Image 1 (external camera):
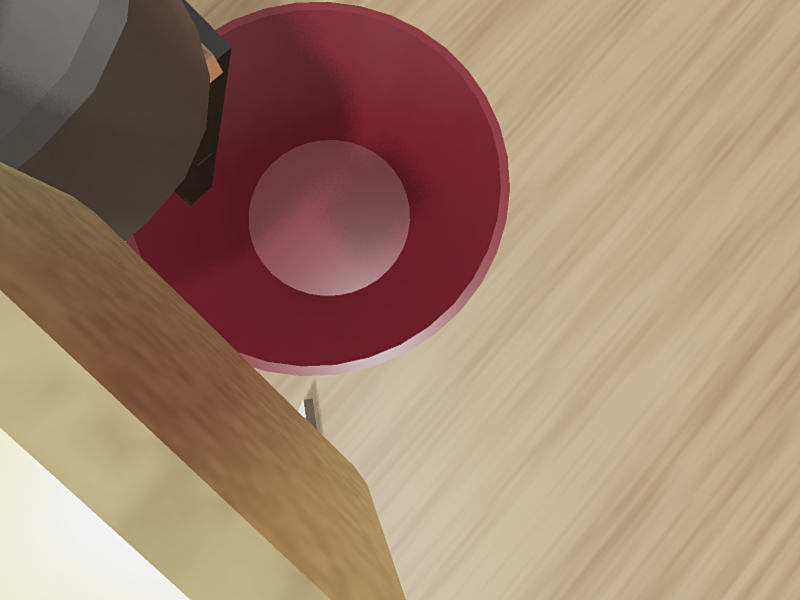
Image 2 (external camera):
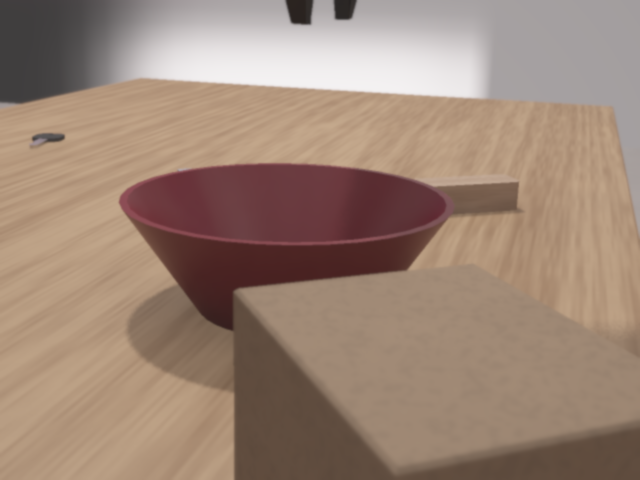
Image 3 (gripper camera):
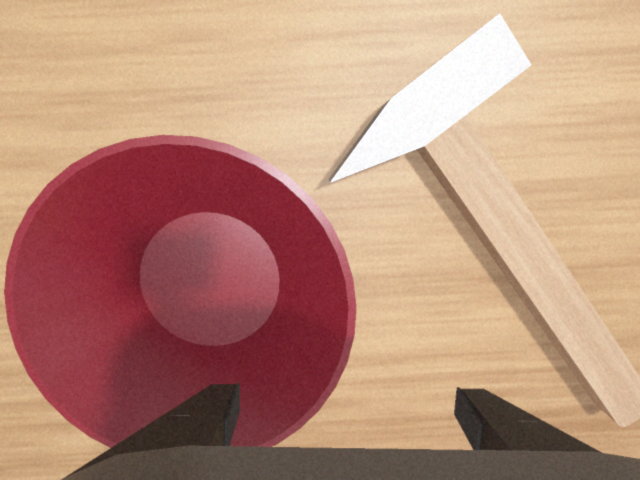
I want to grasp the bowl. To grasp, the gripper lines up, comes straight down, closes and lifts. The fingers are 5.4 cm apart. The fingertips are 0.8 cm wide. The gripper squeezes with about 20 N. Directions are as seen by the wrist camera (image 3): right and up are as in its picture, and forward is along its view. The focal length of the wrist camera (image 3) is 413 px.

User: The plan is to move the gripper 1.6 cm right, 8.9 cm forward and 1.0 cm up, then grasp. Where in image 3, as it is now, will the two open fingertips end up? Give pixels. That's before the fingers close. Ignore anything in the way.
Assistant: [310, 302] and [426, 305]

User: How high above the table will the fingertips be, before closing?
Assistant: 3.7 cm

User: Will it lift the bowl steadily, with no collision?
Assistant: No
